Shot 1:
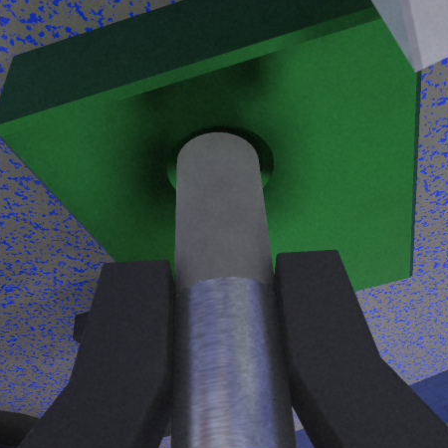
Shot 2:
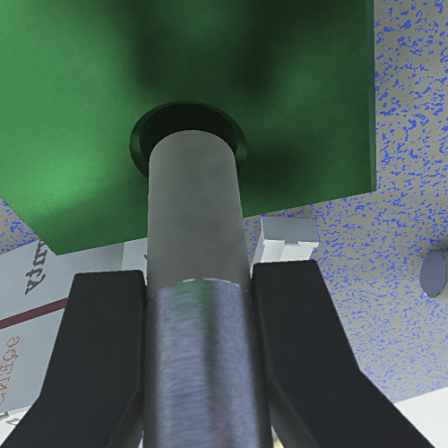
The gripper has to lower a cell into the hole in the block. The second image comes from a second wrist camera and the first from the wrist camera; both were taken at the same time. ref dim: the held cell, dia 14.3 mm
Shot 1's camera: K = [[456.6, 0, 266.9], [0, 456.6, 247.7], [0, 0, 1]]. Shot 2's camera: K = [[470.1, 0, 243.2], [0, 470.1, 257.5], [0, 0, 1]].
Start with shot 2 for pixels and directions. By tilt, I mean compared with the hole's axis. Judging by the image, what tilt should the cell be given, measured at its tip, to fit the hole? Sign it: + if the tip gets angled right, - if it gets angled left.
2.8°

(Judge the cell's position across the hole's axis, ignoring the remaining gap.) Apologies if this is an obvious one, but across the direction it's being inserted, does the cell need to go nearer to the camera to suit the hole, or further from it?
nearer

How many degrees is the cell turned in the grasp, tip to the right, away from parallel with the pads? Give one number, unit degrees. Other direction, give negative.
0.0
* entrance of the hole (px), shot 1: [221, 168]
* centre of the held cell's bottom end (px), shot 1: [218, 163]
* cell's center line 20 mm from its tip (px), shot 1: [223, 254]
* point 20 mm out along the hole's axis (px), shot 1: [233, 257]
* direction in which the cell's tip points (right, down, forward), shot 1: [-0.10, -0.80, 0.60]
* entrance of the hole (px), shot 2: [188, 151]
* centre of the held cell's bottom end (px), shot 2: [192, 163]
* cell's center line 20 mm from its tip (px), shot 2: [197, 257]
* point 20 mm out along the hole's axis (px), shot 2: [186, 245]
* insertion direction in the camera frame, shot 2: [-0.06, -0.80, 0.60]
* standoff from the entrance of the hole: 1 mm
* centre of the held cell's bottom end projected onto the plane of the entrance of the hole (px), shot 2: [192, 160]
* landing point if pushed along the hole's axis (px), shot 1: [217, 160]

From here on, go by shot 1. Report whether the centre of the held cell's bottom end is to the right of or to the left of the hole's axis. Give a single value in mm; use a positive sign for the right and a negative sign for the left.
0
